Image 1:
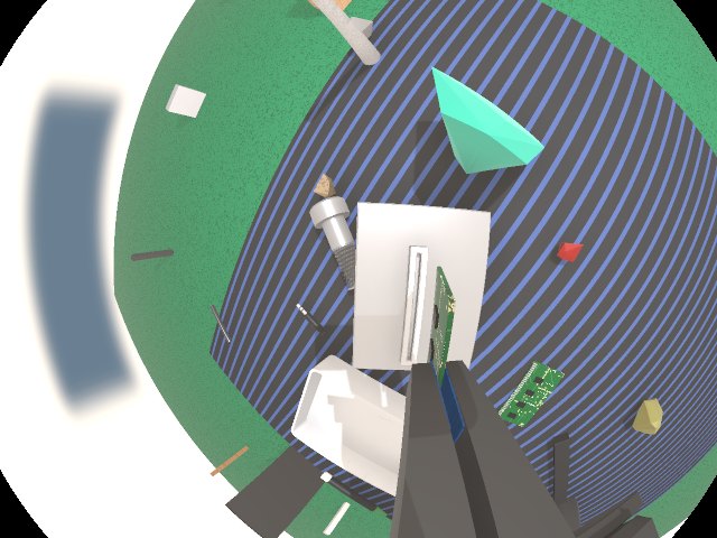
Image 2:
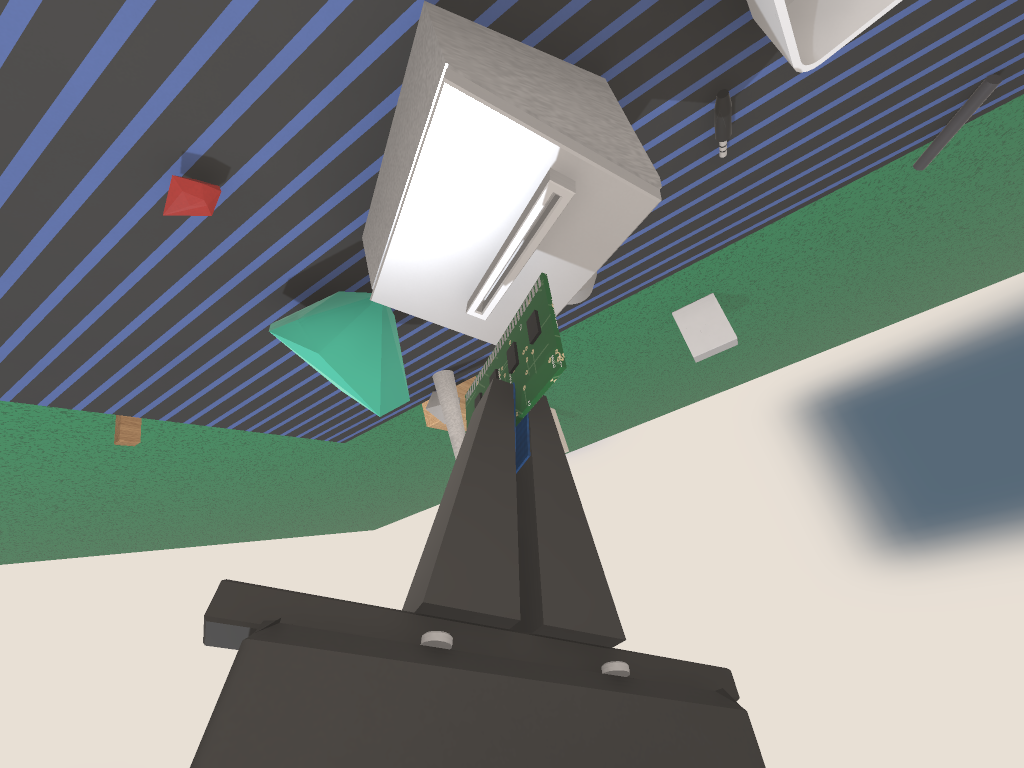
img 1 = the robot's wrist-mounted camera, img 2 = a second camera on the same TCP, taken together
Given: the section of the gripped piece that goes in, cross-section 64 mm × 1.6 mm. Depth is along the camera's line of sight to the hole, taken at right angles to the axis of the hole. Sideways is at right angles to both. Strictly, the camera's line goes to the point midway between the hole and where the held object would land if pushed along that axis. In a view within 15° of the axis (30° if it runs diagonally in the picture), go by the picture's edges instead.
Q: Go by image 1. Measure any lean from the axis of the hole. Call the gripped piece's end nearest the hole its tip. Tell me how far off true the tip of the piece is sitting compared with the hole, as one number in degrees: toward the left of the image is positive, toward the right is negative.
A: -10°
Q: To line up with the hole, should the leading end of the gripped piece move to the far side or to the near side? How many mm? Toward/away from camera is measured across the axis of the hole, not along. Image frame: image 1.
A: 0.1 mm to the far side
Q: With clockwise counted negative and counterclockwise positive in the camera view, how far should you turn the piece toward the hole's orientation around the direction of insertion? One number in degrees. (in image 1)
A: -2°
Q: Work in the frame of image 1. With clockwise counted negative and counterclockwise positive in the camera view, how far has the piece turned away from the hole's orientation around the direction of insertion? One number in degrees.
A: +2°
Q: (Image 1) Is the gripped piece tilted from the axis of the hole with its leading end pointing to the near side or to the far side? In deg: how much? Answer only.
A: 2 degrees to the near side
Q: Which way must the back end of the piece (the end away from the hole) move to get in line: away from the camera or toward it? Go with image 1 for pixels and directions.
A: Toward it
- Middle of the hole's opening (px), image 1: (414, 311)
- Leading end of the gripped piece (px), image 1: (431, 339)
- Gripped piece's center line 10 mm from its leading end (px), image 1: (433, 353)
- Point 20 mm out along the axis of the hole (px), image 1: (420, 324)
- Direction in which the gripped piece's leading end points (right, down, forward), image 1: [0.19, -0.27, 0.94]
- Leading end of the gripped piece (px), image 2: (499, 343)
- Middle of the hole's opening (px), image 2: (512, 263)
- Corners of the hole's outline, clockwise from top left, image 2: (553, 195), (559, 198), (481, 313), (476, 311)
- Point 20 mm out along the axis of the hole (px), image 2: (508, 301)
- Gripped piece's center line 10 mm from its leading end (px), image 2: (502, 367)
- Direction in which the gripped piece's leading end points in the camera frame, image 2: [-0.10, -0.81, 0.57]
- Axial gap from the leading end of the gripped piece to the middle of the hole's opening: 38.7 mm
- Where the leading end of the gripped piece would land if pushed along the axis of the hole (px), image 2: (508, 263)
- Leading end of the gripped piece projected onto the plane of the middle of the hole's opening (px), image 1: (417, 309)
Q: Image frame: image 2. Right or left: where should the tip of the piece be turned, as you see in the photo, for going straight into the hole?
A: right
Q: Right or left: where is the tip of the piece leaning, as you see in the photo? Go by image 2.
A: left
